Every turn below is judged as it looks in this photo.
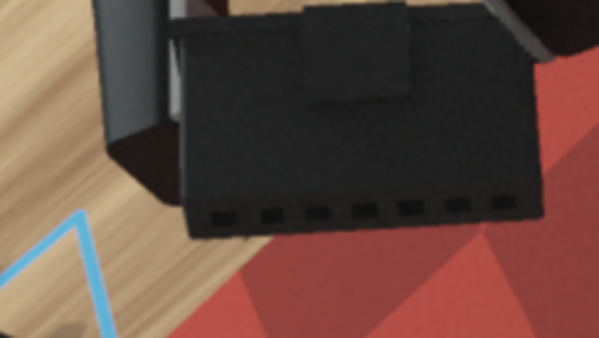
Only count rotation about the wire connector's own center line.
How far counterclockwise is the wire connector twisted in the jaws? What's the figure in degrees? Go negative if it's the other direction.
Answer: -28
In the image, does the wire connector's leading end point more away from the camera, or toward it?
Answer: Toward
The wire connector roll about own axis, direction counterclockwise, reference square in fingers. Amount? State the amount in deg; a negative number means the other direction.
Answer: -28
